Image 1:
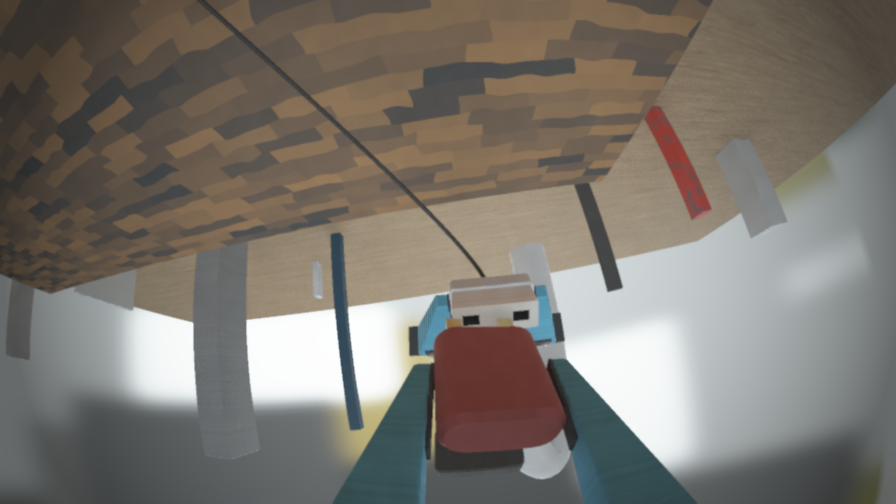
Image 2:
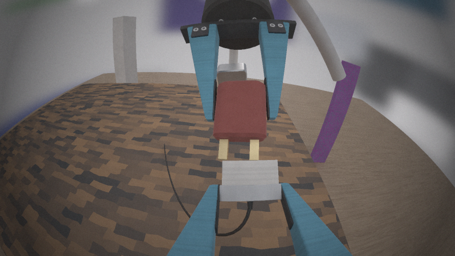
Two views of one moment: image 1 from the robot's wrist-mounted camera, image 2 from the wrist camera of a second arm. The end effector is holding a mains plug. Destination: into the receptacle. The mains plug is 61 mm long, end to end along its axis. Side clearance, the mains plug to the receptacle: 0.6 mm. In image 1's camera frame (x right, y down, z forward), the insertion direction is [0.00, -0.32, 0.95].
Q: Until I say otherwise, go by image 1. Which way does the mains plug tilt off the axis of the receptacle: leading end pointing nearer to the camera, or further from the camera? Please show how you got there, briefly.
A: Leading end at [478, 321]
50 mm back along its center line: [498, 409]
If it were straight, that would be at [488, 404]
The difference has a component of 6.8 px further from the camera
At about 2.15 px/mm, that's 6.8 / 2.15 = 3.2 mm
Its rear end leans asin(3.2 / 50) = 4° that way, so its leading end points nearer to the camera
=> nearer
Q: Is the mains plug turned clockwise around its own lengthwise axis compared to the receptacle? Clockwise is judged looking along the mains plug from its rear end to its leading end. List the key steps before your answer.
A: Across its leading end, its midline runs from [445, 321] to [510, 321]
Matched to the receptacle, that would run from [446, 325] to [510, 317]
So it's rolled about 9° clockwise
=> yes
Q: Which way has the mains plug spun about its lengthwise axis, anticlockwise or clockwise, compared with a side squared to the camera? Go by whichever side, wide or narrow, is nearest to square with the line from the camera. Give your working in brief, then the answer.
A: Across its leading end, its midline runs from [445, 321] to [510, 321]
Square to the camera, that would run from [446, 328] to [510, 314]
So it's rolled about 16° clockwise
=> clockwise
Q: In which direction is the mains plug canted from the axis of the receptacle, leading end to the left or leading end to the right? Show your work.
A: Leading end at [478, 321]
50 mm back along its center line: [498, 409]
If it were straight, that would be at [488, 404]
The difference has a component of 8.7 px to the right
At about 3.25 px/mm, that's 8.7 / 3.25 = 2.7 mm
Its rear end leans asin(2.7 / 50) = 3° that way, so its leading end points to the left
=> left
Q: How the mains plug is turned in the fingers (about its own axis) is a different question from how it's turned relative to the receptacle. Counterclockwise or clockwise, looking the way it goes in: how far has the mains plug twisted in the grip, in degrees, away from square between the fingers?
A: clockwise, 4 degrees
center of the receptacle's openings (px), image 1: [496, 318]
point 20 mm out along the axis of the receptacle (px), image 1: [502, 344]
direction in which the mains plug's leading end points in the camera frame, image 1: [-0.06, -0.37, 0.93]
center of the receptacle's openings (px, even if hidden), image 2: [249, 162]
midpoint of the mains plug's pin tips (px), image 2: [238, 160]
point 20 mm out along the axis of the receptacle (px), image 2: [248, 135]
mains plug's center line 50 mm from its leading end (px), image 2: [241, 97]
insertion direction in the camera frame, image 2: [0.00, 0.93, -0.38]
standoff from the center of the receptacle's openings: 1.1 mm
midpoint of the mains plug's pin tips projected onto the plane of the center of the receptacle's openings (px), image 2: [238, 162]
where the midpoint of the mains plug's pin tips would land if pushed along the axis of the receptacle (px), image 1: [478, 320]
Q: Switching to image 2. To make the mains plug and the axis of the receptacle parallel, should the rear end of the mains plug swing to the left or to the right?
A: left
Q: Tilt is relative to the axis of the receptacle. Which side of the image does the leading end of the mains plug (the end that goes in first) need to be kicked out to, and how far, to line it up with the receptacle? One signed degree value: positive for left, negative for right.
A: -4°
